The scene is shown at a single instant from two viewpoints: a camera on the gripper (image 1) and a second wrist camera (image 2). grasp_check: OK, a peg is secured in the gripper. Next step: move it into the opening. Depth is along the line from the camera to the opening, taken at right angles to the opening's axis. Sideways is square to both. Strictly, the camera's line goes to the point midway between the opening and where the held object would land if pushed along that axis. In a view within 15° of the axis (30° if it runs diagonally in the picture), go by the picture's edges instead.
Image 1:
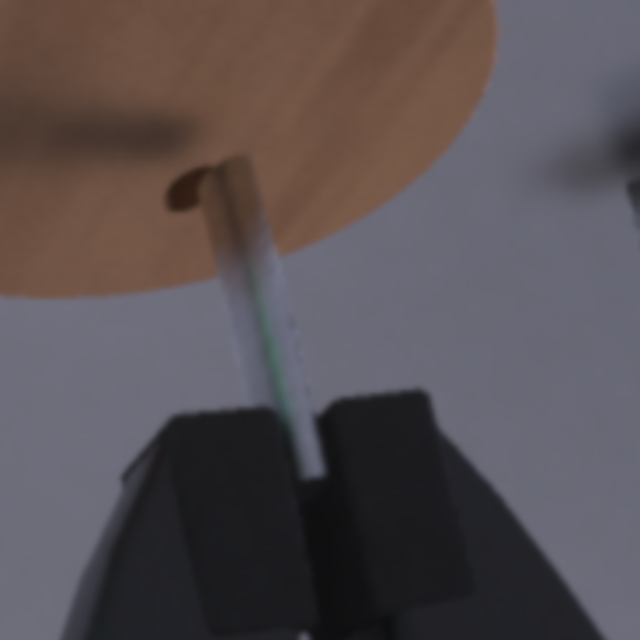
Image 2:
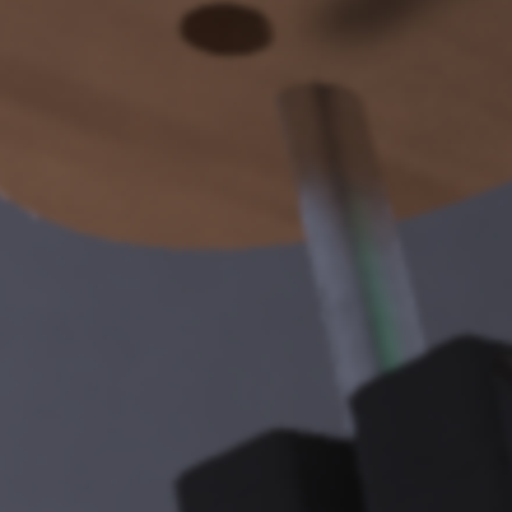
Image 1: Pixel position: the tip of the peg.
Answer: (225, 178)
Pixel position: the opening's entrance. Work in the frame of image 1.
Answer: (192, 189)
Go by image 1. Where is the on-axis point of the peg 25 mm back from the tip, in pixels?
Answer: (295, 479)
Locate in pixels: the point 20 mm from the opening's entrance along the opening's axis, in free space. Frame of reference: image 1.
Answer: (223, 413)
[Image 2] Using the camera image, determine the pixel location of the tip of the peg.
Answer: (320, 103)
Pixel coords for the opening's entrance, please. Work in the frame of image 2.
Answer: (228, 30)
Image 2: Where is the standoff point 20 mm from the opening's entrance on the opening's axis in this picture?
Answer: (320, 332)
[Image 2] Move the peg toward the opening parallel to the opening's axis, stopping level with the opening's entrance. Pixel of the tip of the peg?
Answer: (304, 58)
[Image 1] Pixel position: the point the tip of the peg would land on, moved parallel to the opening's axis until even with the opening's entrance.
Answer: (219, 143)
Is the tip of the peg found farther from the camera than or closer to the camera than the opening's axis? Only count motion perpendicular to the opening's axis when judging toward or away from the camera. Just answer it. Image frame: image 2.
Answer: Farther
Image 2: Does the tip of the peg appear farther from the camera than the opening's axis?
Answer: Yes
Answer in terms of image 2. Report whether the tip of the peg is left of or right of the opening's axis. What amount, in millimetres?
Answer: Right, 3.8 mm
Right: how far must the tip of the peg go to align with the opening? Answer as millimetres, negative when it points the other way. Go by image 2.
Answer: -3.8
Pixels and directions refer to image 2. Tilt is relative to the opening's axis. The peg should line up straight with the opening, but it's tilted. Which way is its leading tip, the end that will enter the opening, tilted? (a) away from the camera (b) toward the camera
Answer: b
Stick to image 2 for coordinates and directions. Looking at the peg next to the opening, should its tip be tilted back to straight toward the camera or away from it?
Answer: Its tip should be tilted back away from the camera.
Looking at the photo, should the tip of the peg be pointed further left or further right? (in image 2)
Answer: It should be pointed further left.
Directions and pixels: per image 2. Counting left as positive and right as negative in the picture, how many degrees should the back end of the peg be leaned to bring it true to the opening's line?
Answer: -4°
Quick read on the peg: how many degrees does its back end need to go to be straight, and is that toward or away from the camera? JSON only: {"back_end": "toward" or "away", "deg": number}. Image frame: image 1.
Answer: {"back_end": "toward", "deg": 2}
